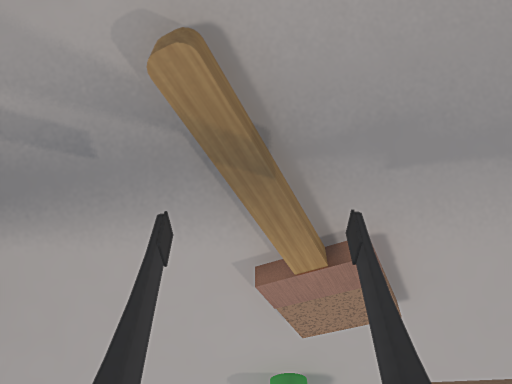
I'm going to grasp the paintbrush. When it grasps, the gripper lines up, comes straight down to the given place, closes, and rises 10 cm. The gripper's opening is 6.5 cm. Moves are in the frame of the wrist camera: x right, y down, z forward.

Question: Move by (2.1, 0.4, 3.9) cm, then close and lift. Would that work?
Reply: Yes.

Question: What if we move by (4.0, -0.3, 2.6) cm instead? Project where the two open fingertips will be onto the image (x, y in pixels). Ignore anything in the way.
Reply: (276, 211) and (426, 210)

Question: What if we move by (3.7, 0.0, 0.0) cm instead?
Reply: (271, 223) and (449, 221)
